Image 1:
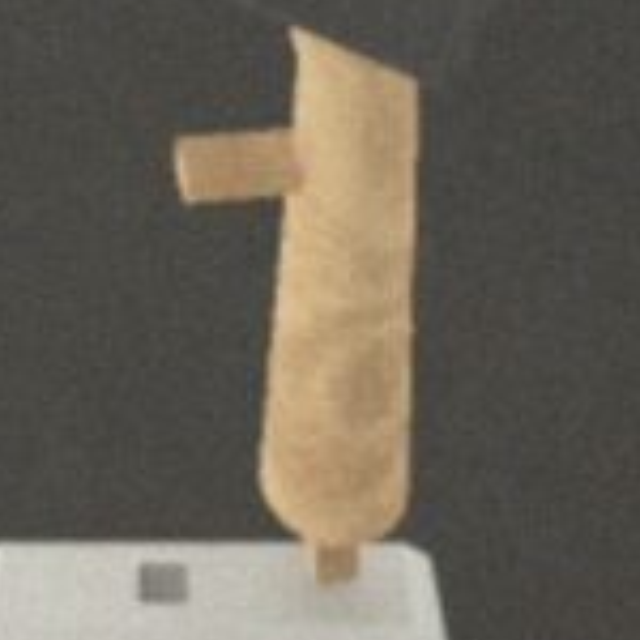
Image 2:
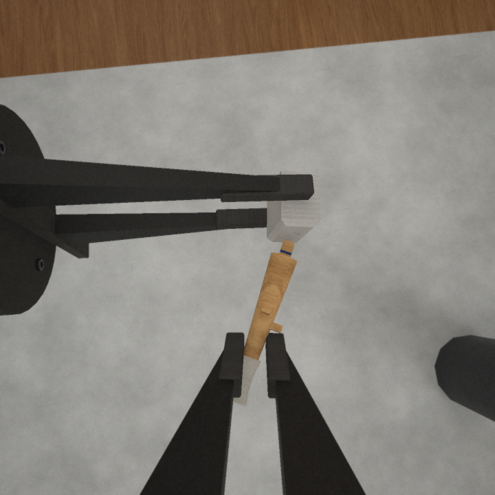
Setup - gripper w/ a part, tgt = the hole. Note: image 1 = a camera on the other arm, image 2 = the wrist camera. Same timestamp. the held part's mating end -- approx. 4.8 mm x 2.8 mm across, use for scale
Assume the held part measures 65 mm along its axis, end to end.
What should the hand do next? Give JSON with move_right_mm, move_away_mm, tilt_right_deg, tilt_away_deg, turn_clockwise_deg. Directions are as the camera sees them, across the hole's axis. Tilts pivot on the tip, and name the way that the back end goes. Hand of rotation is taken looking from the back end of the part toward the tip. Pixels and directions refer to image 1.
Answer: {"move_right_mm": -9.9, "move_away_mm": -1.3, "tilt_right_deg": -1, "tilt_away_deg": 19, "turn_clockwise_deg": 8}
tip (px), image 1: [328, 562]
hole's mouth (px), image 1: [165, 582]
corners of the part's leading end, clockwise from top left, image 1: [306, 542], [340, 539], [351, 583], [316, 586]
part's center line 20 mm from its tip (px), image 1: [343, 310]
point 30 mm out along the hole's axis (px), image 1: [162, 105]
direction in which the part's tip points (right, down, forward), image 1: [-0.01, 0.81, 0.59]
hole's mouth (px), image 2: [292, 233]
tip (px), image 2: [289, 241]
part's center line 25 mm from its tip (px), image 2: [269, 299]
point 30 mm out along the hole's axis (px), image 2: [293, 312]
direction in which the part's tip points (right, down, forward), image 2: [0.33, -0.92, 0.22]
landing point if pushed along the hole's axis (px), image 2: [289, 239]
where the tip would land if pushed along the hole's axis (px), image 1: [328, 574]
